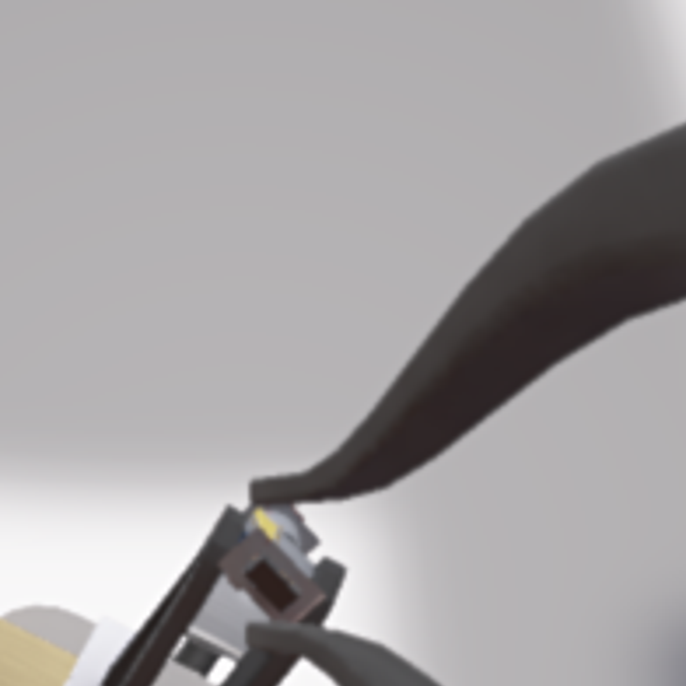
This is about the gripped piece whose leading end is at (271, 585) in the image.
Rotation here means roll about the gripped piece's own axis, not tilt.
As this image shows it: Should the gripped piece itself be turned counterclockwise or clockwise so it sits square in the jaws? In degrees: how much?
counterclockwise, 19 degrees
